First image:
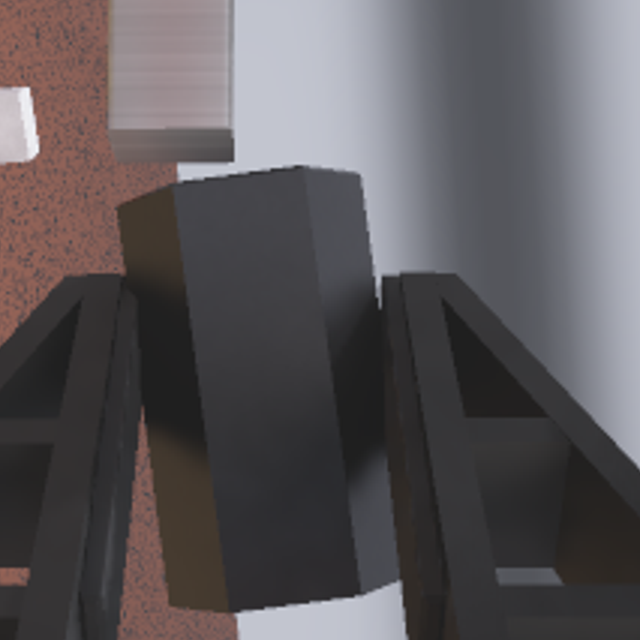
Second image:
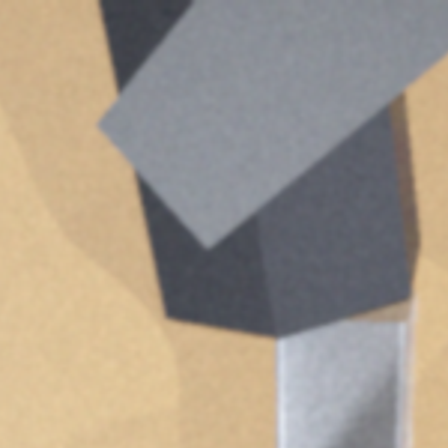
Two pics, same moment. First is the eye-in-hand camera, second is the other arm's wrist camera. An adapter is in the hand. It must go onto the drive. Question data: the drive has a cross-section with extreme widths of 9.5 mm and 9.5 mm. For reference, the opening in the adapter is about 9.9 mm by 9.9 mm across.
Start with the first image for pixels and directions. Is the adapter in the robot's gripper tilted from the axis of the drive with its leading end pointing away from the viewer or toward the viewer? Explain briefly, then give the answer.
If it were straight, the adapter would be seen about 75° from end-on
It's seen about 83° from end-on
Its rear end leans 83 - 75 = 8° away from the viewer, so its leading end points toward the viewer
So: toward
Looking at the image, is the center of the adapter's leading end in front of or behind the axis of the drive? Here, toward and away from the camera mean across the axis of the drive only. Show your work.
The first image: leading end at [238, 187], drive at [172, 146]
The second image: leading end at [296, 283], drive at [347, 302]
Let g be the gap along the axis, d the offset away from the first image's camera, and s the offset to the right in the first image
s ≈ 5.1 mm
In the first image it looks 3.2 mm out along the axis: 0.96 g + 0.28 d - 0.01 s = 3.2
In the second image it looks -3.6 mm across the axis (right is positive): -0.99 d - 0.15 s = -3.6
Solving: g = 2.6 mm, d = 2.9 mm
So: behind
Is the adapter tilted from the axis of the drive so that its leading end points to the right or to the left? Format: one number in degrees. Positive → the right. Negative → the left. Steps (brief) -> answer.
Leading end at [238, 187]
30 mm back along its center line: [289, 566]
If it were straight, that would be at [238, 571]
The difference has a component of 52.5 px to the right
At about 12.96 px/mm, that's 52.5 / 12.96 = 4.1 mm
Its rear end leans asin(4.1 / 30) = 8° that way, so its leading end points to the left
So: -8
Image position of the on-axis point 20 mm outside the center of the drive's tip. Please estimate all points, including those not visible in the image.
[171, 403]
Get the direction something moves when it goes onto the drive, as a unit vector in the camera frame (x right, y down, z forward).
[0.00, -0.99, 0.16]
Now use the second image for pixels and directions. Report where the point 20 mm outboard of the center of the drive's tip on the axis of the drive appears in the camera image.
[351, 2]
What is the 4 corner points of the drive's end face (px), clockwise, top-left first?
[292, 282], [417, 288], [407, 323], [273, 317]
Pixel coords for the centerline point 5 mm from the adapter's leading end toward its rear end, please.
[285, 213]
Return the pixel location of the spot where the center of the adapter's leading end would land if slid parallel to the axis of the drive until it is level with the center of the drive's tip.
[296, 319]
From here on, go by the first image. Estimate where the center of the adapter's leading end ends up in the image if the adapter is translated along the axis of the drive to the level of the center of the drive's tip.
[238, 157]
